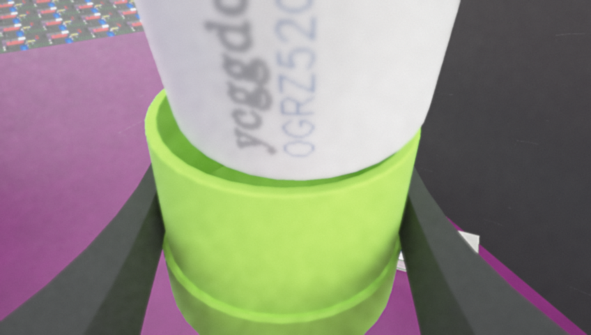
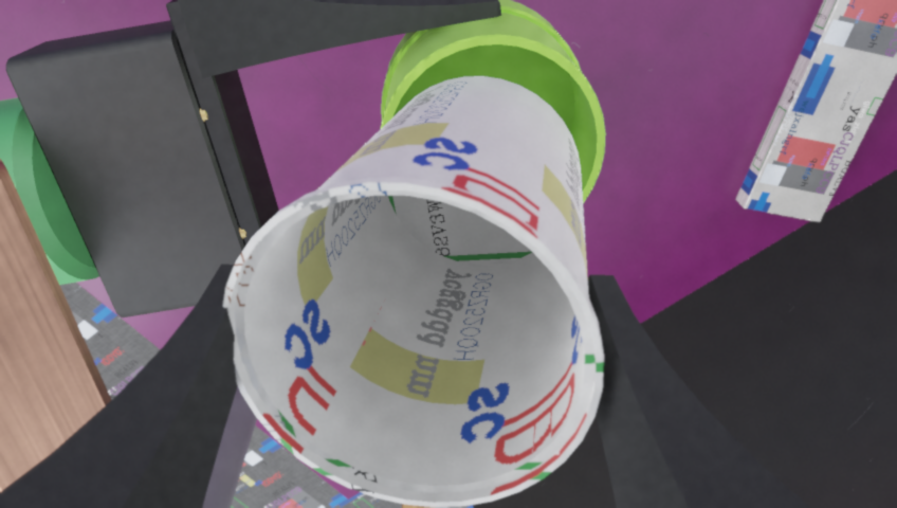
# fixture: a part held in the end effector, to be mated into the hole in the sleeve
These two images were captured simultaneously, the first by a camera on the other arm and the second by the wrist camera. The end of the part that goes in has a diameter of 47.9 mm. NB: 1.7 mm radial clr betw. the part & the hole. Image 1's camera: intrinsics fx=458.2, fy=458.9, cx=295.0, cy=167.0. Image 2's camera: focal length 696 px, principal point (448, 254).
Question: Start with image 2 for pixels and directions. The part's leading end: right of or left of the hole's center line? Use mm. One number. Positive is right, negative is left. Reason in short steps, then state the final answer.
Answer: Leading end at (478, 177), hole at (492, 151)
Gap along the axis ≈ 8.1 mm
Pushed straight in, it lands at (476, 165)
Its miss has a component of 18.4 px left
Scale that way ≈ 4.06 px/mm
Offset = 18.4 / 4.06 = 4.5 mm
Answer: -4.5
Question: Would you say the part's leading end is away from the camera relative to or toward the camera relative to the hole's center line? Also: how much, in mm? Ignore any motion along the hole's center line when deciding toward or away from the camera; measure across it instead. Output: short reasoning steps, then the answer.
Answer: Image 2: leading end at (478, 177), hole at (492, 151)
Image 1: leading end at (300, 82), hole at (284, 107)
Let g be the gap along the axis, d the offset away from image 2's camera, and s the offset to the right in image 2
s ≈ -4.5 mm
In image 2 it looks 5.3 mm out along the axis: 0.35 g + 0.93 d + 0.03 s = 5.3
In image 1 it looks 4.8 mm out along the axis: 0.87 g + 0.02 d + 0.5 s = 4.8
Solving: g = 8.0 mm, d = 2.8 mm
Answer: away, 2.8 mm
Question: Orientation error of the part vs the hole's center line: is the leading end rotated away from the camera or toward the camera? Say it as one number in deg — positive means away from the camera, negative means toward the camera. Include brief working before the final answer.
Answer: Leading end at (478, 177)
50 mm back along its center line: (438, 278)
If it were straight, that would be at (495, 287)
The difference has a component of 15.8 px toward the camera
At about 4.92 px/mm, that's 15.8 / 4.92 = 3.2 mm
Its tail end leans asin(3.2 / 50) = 4° that way, so its leading end points away from the camera
Answer: 4
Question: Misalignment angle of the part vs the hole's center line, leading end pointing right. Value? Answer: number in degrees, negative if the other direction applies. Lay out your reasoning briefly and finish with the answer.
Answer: Leading end at (478, 177)
50 mm back along its center line: (438, 278)
If it were straight, that would be at (495, 287)
The difference has a component of 53.9 px left
At about 5.72 px/mm, that's 53.9 / 5.72 = 9.4 mm
Its tail end leans asin(9.4 / 50) = 11° that way, so its leading end points right
Answer: 11
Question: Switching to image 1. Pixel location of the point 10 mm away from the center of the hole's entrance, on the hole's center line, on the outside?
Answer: (284, 62)
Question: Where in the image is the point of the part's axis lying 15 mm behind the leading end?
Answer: (298, 8)
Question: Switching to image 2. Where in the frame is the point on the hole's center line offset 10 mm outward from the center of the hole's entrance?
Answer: (495, 166)
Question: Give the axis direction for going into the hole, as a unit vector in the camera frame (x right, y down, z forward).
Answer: [-0.02, -0.48, 0.88]
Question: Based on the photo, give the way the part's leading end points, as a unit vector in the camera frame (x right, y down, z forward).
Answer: [0.18, -0.45, 0.88]
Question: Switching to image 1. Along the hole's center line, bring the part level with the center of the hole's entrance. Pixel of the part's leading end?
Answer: (298, 119)
